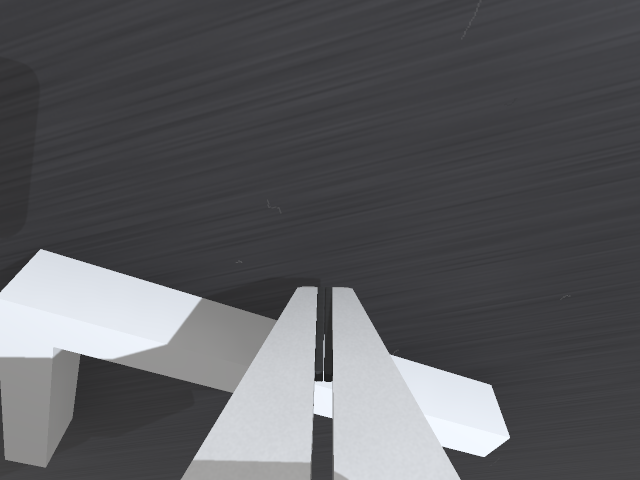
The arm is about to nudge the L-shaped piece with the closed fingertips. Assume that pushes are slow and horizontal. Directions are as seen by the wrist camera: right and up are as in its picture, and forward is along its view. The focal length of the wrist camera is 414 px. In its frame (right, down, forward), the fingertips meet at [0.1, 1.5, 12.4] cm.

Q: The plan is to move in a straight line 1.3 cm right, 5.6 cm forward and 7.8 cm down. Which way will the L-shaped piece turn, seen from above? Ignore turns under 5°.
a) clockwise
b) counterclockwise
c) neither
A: a

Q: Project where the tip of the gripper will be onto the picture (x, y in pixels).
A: [352, 453]

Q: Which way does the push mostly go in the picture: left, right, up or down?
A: down

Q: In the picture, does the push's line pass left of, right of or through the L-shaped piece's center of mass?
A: Right of it
